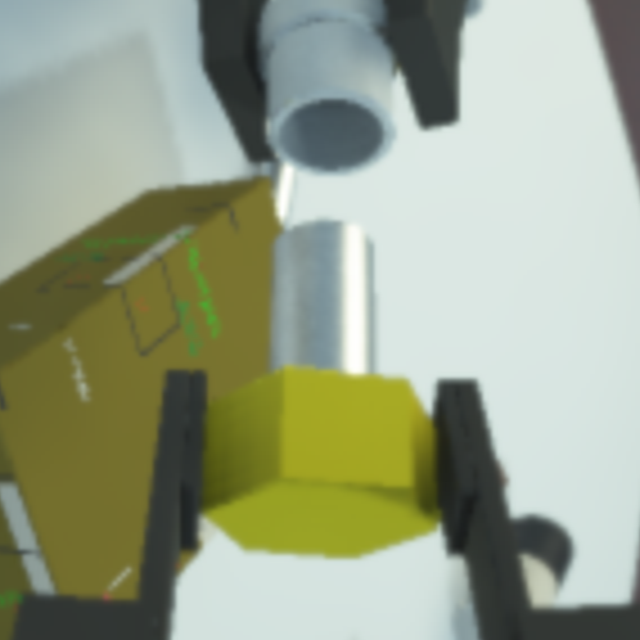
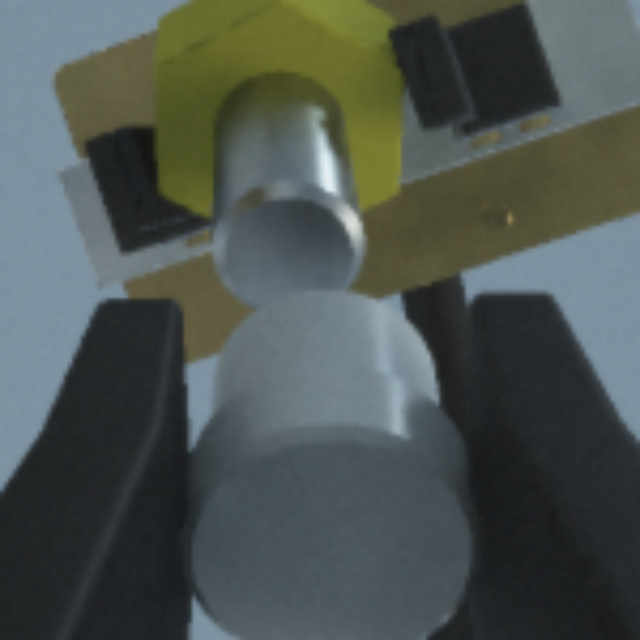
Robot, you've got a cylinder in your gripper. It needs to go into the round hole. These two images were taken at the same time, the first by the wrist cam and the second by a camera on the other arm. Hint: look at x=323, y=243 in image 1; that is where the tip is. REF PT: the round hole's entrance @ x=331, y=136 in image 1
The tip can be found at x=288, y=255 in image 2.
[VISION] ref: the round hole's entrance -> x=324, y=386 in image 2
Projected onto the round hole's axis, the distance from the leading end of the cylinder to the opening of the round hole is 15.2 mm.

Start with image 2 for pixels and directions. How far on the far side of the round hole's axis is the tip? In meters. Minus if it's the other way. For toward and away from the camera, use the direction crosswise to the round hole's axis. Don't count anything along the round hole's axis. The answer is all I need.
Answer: -0.0049

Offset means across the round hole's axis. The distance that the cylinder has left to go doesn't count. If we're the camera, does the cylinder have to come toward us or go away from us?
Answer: away from us

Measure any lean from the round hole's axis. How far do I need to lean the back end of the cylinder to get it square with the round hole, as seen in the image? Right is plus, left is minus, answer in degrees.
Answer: 2°

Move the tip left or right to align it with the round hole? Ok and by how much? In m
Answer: right, 0.0027 m
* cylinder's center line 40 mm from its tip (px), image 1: x=321, y=515
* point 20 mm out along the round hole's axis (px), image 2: x=318, y=278
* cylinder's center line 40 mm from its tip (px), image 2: x=275, y=81
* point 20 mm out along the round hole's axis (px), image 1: x=334, y=247

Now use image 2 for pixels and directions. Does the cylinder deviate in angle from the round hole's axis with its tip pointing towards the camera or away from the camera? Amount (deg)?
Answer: away, 4 degrees
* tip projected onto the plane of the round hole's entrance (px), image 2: x=289, y=336
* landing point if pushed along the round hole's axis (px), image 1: x=322, y=161
